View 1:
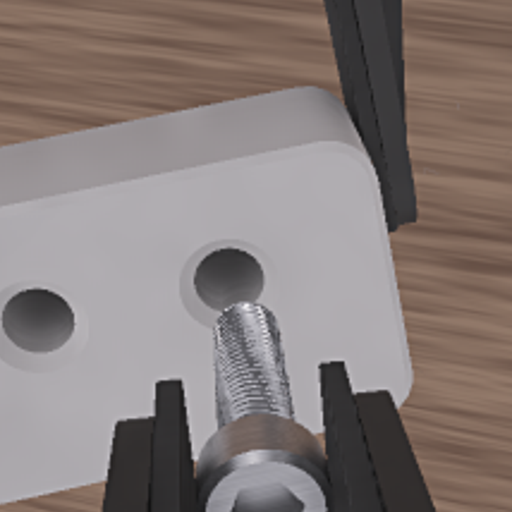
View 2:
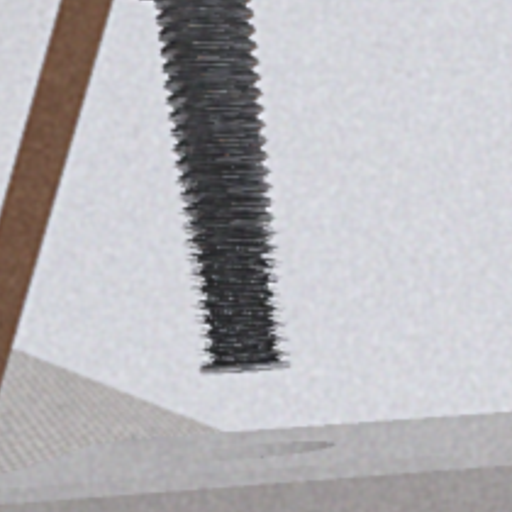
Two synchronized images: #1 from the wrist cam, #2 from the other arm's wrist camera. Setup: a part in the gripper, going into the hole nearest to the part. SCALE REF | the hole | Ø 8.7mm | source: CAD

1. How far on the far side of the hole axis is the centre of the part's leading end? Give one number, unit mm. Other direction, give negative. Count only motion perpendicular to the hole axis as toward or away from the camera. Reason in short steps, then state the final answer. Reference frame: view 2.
View 2: tip at [246, 370], hole at [260, 450]
View 1: tip at [246, 330], hole at [229, 286]
Let g be the gap along the axis, d the offset away from view 2's camera, and s the offset to the right in view 2
s ≈ -0.4 mm
In view 2 it looks 7.0 mm out along the axis: 1.0 g + 0.09 d = 7.0
In view 1 it looks 5.4 mm out along the axis: 0.38 g + 0.88 d + 0.3 s = 5.4
Solving: g = 6.7 mm, d = 3.4 mm
So: 3.4
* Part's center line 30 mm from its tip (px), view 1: [260, 457]
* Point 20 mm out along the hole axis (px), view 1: [235, 356]
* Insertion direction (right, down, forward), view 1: [-0.16, -0.41, 0.90]
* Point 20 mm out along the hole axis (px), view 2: [232, 209]
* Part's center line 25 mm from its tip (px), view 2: [211, 69]
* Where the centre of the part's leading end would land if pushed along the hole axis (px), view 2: [255, 447]
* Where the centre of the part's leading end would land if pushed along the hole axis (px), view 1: [243, 308]
